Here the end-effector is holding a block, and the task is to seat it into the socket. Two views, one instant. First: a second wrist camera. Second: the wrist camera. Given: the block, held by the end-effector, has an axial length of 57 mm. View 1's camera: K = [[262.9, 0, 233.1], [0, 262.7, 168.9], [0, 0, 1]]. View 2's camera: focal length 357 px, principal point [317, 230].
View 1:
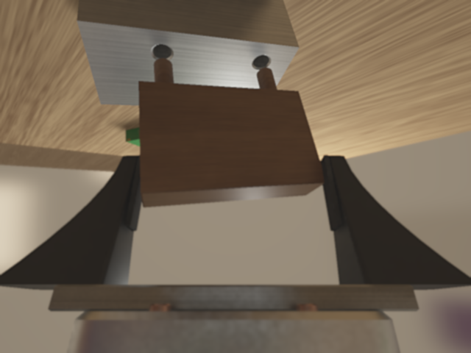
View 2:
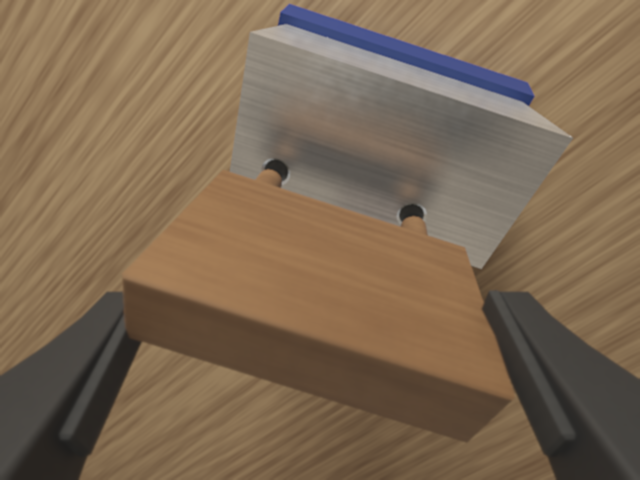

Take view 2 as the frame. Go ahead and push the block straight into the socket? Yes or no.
Yes. It's lined up and straight, so guide it straight in.
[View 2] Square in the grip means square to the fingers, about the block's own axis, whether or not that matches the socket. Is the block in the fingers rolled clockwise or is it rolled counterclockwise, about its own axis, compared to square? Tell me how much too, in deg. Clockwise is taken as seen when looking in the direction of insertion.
15° clockwise
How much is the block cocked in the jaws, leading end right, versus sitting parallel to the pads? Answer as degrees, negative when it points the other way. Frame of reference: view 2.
9
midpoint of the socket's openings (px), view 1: [214, 58]
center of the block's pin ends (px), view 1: [216, 68]
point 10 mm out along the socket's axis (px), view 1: [217, 76]
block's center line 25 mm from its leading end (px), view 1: [224, 117]
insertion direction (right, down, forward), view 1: [-0.15, -0.91, 0.38]
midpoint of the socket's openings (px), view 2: [343, 194]
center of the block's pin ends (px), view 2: [342, 203]
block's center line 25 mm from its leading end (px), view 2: [331, 253]
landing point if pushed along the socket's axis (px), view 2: [343, 194]
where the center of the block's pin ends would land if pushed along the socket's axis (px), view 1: [214, 58]
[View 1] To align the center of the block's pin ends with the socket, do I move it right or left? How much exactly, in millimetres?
0.0 mm
